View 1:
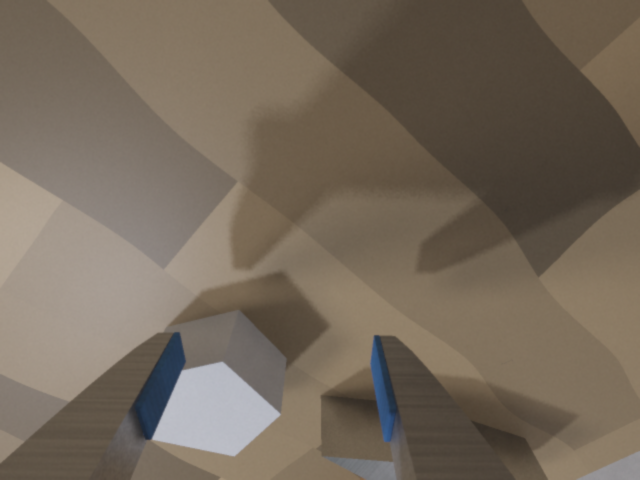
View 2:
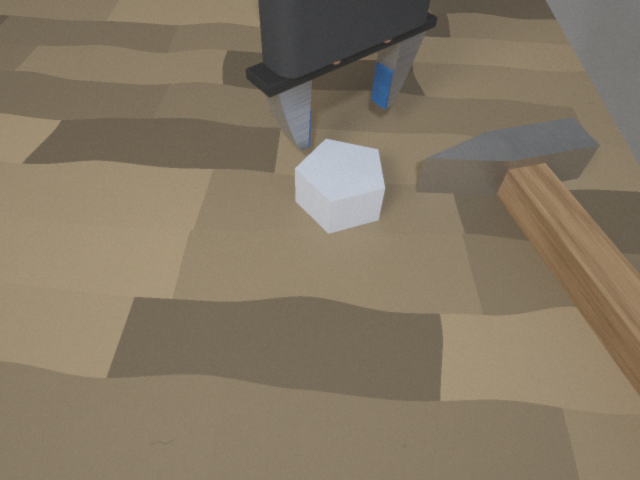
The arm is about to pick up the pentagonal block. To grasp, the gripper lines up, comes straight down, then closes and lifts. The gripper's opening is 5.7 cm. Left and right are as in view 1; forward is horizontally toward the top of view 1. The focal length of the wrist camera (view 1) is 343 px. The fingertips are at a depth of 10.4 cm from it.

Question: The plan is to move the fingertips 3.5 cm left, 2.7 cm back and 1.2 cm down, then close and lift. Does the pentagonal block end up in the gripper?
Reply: No

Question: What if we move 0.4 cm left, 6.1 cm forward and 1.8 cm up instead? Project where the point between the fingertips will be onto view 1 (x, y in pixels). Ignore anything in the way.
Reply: (226, 165)

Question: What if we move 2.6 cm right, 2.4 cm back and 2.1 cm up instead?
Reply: (367, 465)
